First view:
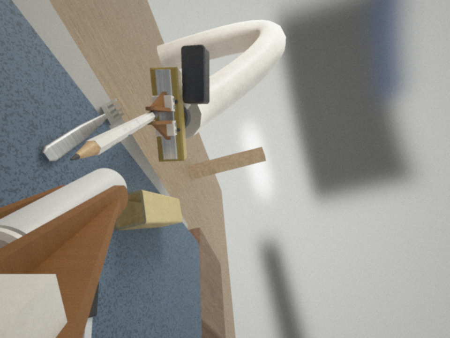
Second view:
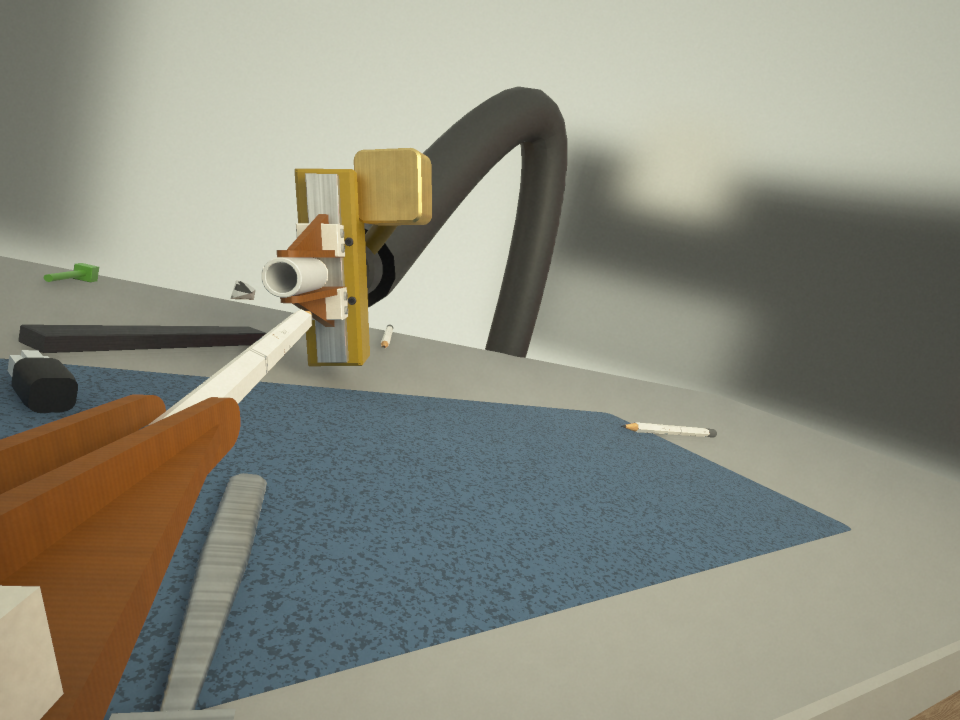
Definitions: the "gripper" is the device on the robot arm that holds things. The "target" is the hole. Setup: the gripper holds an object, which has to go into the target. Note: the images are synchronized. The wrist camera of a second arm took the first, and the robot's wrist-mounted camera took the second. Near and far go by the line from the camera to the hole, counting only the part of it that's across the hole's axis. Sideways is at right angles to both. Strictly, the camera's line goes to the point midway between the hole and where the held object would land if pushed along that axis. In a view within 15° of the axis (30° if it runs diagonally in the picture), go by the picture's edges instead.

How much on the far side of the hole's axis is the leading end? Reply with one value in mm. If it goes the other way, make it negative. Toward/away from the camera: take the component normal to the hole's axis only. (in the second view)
-7.4
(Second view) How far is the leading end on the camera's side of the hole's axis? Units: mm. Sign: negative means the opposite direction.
7.4
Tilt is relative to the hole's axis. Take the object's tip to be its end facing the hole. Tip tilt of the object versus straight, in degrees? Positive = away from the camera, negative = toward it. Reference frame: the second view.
+3.7°
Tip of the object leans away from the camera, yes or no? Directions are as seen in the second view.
Yes
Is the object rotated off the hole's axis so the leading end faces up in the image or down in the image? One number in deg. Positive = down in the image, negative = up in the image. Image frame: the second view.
-4.1
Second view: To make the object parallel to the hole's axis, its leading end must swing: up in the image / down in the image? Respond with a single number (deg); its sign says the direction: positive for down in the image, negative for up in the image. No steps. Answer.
4.1
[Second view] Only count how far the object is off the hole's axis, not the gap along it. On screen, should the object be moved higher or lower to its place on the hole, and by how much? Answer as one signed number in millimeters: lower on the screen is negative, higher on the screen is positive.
+16.6 mm
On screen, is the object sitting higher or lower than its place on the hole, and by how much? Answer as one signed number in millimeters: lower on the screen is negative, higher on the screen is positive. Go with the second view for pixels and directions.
-16.6 mm
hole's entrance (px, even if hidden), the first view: (107, 187)
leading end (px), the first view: (71, 159)
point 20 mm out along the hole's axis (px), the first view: (127, 173)
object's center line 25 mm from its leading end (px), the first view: (99, 144)
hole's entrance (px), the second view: (281, 277)
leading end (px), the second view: (310, 312)
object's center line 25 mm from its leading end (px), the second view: (297, 323)
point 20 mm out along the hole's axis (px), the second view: (263, 280)
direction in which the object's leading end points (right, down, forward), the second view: [-0.15, -0.26, 0.95]
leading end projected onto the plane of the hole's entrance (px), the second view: (311, 311)
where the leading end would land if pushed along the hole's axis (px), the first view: (68, 160)
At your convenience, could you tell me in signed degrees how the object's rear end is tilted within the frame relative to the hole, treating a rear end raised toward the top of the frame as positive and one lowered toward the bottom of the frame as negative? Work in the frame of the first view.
+5.5°
